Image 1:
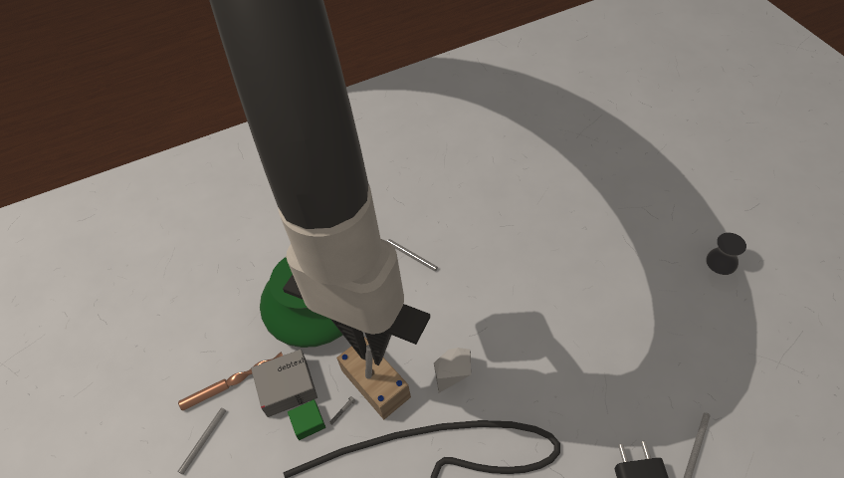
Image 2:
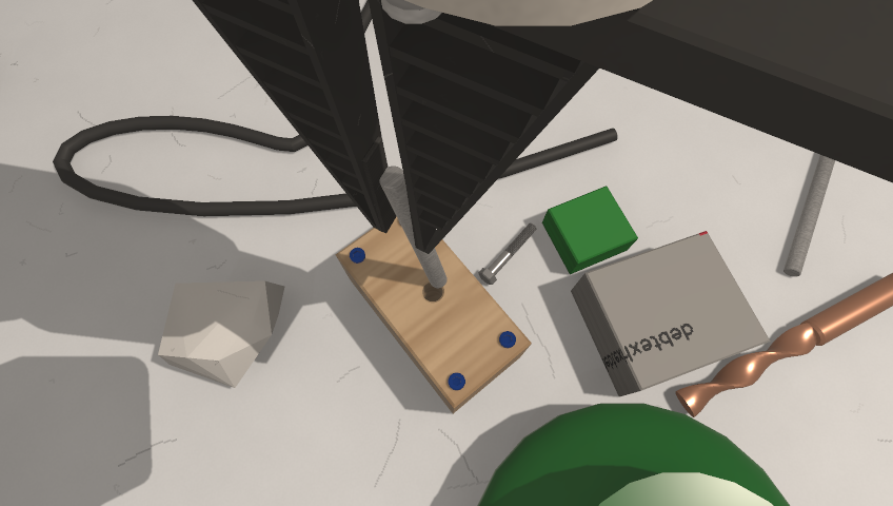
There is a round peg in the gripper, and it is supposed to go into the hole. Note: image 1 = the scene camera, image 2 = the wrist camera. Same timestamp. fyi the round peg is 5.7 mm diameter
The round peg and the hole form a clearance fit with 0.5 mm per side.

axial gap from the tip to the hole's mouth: 0.001 m
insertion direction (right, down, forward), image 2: [0.00, 0.35, 0.94]
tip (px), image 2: x=438, y=280
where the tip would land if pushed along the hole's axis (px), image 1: x=368, y=376
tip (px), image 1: x=368, y=376
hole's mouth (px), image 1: x=370, y=372
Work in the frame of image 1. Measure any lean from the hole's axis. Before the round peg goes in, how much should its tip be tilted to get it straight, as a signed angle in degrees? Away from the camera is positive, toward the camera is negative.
-6°
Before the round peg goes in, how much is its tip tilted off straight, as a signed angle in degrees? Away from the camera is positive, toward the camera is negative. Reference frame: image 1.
+6°
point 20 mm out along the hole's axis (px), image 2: x=430, y=271
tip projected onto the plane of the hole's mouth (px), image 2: x=438, y=280
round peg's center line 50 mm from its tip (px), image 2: x=403, y=204
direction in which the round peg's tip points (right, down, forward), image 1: [-0.09, 0.54, 0.84]
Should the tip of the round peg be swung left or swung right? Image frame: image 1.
It should be swung right.
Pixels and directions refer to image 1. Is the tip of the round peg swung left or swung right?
It's swung left.
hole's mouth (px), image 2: x=432, y=291
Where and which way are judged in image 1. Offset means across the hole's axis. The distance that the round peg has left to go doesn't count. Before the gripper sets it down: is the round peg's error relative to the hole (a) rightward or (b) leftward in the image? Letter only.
b
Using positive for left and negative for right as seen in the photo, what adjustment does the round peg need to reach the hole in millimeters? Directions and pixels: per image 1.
-3 mm
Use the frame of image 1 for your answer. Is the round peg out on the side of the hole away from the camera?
No
